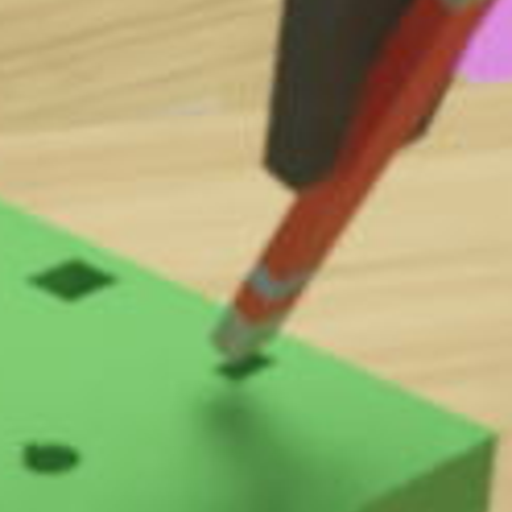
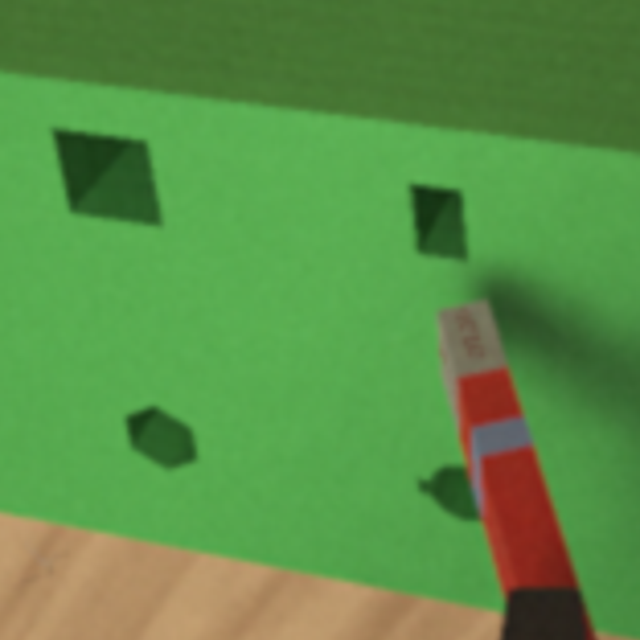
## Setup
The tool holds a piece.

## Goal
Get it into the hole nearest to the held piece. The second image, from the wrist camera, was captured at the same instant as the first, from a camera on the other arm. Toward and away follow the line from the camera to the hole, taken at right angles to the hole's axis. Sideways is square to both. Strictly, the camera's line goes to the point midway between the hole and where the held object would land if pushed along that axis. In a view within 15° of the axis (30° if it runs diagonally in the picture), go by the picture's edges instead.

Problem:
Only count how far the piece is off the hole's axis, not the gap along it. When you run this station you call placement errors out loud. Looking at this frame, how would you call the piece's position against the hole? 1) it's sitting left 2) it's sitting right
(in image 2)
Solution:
2

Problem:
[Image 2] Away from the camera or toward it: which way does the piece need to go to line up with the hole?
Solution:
toward

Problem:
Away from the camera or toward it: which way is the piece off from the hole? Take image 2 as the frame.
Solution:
away

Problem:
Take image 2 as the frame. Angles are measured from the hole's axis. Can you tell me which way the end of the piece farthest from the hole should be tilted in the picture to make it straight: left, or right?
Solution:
Left

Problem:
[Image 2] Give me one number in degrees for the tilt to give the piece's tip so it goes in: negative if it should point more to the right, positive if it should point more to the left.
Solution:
-29°

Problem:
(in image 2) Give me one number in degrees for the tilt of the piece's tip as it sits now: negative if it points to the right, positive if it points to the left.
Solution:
+29°
